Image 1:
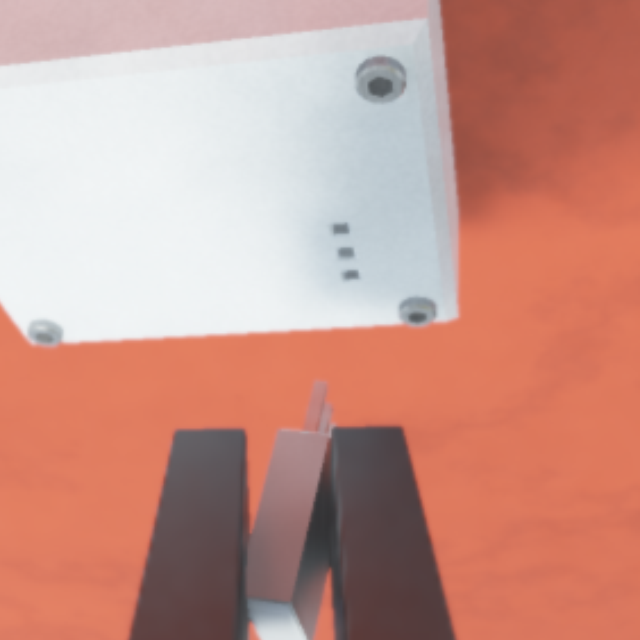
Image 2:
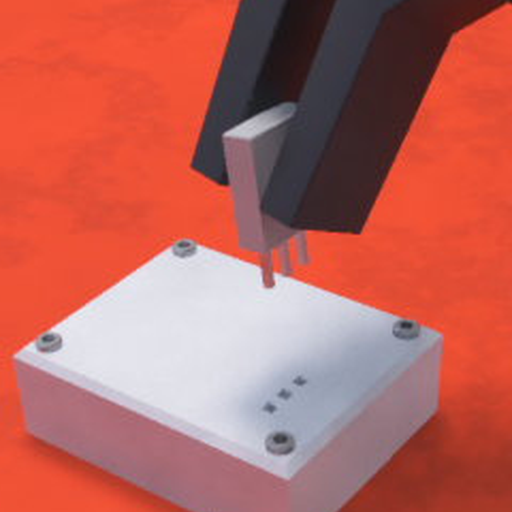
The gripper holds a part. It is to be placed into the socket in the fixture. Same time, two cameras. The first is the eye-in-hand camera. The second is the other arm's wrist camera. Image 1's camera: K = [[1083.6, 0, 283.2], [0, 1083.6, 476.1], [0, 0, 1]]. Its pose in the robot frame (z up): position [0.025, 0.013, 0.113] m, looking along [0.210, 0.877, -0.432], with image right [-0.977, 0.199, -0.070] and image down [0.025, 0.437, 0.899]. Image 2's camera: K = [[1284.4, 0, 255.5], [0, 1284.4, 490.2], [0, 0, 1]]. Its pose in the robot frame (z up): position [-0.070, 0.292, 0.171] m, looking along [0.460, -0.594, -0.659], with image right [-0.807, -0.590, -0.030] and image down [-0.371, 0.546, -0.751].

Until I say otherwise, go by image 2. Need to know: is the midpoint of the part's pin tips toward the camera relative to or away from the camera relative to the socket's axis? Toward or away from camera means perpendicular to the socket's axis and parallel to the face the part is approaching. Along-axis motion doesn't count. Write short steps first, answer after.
Image 2: tip at (286,275), socket at (285,393)
Image 1: tip at (326,405), socket at (346,254)
Let g be the gap along the axis, d the offset away from image 2's camera, and s the offset to the right in image 2
s ≈ 0.7 mm
In image 2 it looks 21.5 mm out along the axis: 0.8 g + 0.6 d = 21.5
In image 1 it looks 18.5 mm out along the axis: 0.79 g - 0.42 d - 0.44 s = 18.5
Solving: g = 25.1 mm, d = 2.4 mm
Answer: Away

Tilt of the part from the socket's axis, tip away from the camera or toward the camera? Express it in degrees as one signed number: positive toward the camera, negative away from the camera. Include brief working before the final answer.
Tip at (286,275)
20 mm back along its center line: (272,170)
If it were straight, that would be at (285,174)
The difference has a component of 5.8 px away from the camera
At about 2.76 px/mm, that's 5.8 / 2.76 = 2.1 mm
Its back end leans asin(2.1 / 20) = 6° that way, so its tip points toward the camera
Answer: 6

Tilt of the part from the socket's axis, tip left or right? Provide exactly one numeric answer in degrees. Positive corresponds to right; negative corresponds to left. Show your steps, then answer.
Tip at (286,275)
20 mm back along its center line: (272,170)
If it were straight, that would be at (285,174)
The difference has a component of 12.0 px left
At about 5.82 px/mm, that's 12.0 / 5.82 = 2.1 mm
Its back end leans asin(2.1 / 20) = 6° that way, so its tip points right
Answer: 6

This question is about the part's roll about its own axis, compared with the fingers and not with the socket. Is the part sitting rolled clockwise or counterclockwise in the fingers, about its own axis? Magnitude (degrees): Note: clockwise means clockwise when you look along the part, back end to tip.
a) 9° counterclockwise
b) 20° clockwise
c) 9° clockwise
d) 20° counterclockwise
a
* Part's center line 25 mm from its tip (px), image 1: (282,592)
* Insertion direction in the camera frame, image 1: [0.07, -0.90, 0.43]
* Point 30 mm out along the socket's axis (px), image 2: (282,258)
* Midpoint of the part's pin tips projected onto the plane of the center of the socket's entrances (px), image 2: (288,385)
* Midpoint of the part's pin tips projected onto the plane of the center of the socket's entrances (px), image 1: (336,243)

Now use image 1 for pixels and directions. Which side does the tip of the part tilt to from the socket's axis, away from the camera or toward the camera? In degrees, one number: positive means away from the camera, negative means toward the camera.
0
